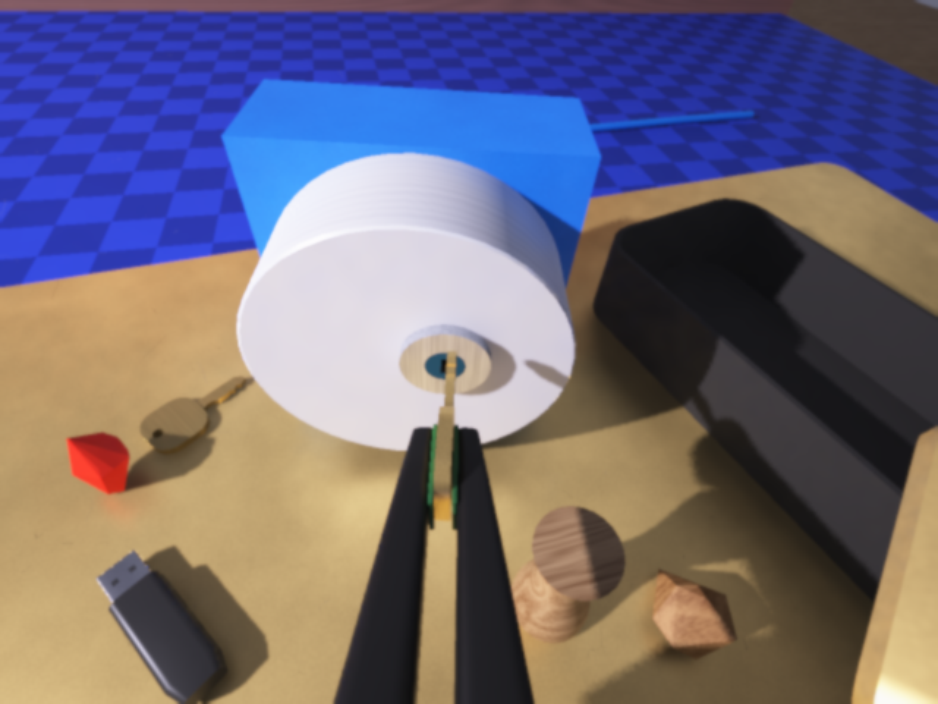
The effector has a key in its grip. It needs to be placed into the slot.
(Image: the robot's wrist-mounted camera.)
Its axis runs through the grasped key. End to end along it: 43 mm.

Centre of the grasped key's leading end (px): [452, 353]
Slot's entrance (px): [445, 366]
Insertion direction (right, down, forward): [0.00, -0.74, 0.67]
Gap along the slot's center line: 7 mm
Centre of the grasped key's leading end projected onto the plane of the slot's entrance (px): [452, 334]
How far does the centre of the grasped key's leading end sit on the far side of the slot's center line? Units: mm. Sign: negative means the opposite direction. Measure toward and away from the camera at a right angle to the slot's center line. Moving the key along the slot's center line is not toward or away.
-14
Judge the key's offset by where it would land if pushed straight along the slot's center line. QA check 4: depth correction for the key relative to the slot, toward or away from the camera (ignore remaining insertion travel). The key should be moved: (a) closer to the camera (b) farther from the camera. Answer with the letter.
b
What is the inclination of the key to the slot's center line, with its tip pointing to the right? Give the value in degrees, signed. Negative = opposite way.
1
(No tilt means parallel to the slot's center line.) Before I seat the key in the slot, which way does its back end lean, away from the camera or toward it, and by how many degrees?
Away from the camera, by 2 degrees.
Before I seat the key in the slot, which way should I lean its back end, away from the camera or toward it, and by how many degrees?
Toward the camera, by 2 degrees.
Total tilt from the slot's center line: 2°
